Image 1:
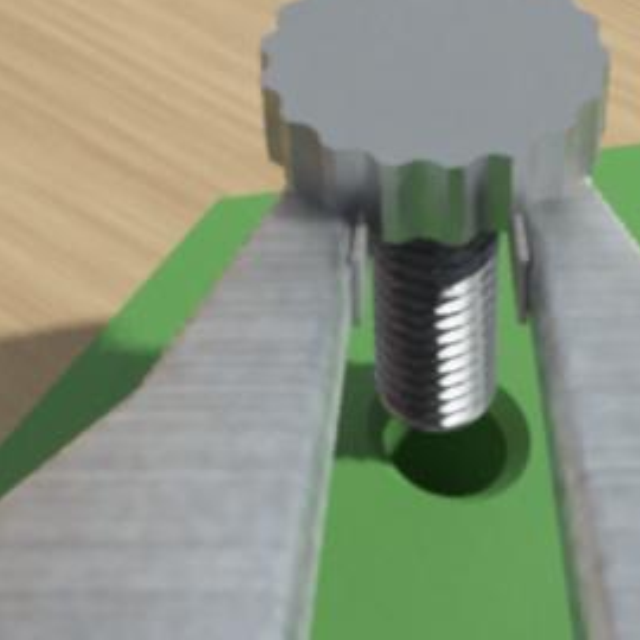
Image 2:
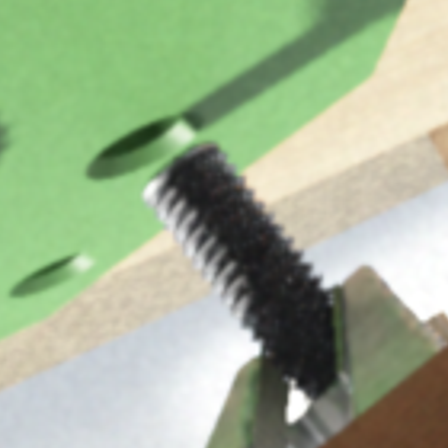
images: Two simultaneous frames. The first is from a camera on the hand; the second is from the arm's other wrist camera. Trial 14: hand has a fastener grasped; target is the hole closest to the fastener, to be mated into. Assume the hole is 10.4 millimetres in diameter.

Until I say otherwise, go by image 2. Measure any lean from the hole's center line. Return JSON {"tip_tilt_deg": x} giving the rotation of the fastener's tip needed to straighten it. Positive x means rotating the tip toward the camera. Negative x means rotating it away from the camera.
{"tip_tilt_deg": 4}
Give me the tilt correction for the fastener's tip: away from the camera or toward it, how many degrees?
Toward the camera, 4°
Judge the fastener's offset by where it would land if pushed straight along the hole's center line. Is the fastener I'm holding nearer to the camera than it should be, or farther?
It's farther than it should be.
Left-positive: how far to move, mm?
2.1 mm
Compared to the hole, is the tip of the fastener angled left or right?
Left.
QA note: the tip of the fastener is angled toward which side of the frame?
Left
